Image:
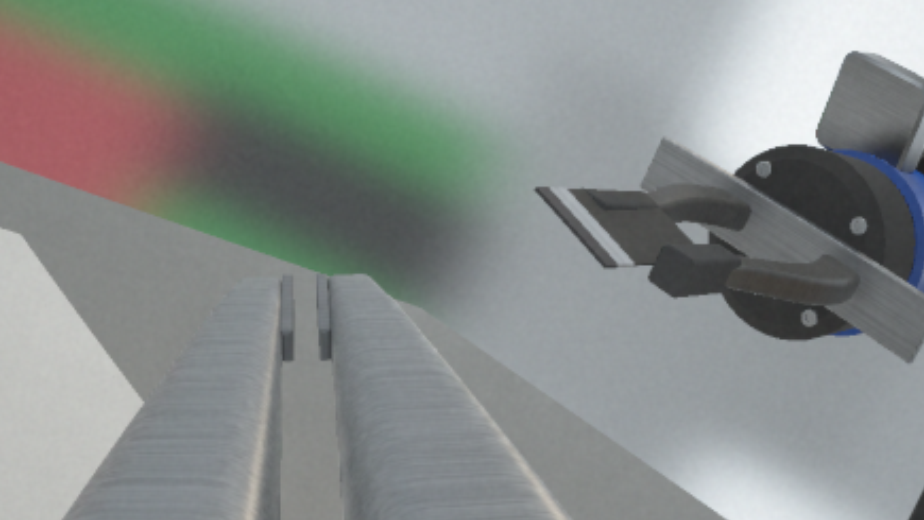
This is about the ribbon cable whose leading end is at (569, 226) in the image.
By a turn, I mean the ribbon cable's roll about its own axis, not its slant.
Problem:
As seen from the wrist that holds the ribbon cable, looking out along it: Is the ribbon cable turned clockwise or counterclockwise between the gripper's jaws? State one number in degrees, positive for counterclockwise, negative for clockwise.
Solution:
+13

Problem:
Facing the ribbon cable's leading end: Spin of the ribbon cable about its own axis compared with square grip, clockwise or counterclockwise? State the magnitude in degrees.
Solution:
clockwise, 13°
